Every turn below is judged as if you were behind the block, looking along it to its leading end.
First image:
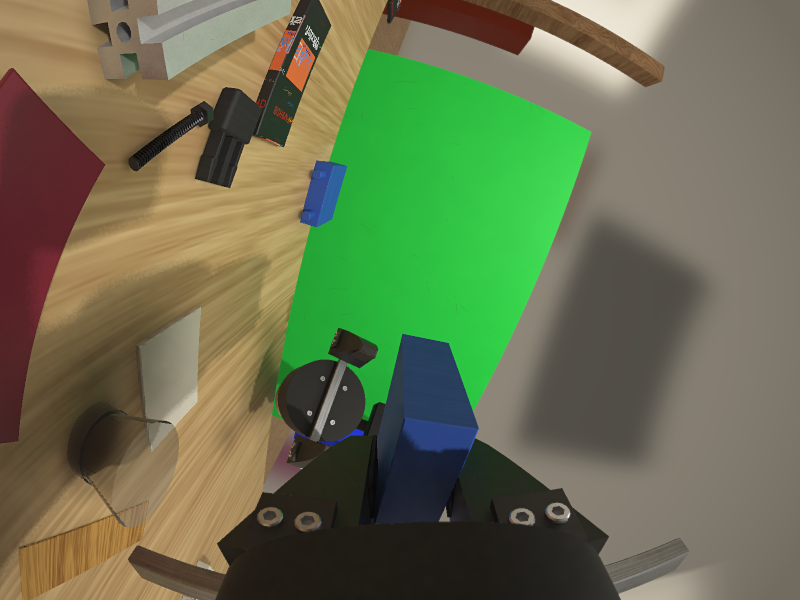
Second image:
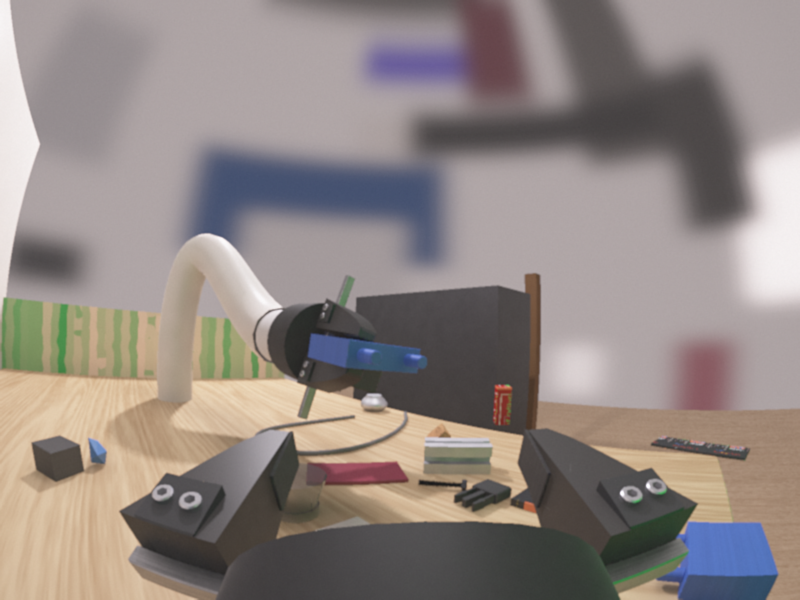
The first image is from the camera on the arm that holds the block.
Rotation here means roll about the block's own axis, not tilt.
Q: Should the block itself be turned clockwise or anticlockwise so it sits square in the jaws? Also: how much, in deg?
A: 12° anticlockwise

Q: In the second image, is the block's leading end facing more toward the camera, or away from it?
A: Toward

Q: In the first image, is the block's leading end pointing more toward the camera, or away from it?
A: Away

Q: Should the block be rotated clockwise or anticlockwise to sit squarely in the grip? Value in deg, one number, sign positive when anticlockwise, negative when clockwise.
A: 12
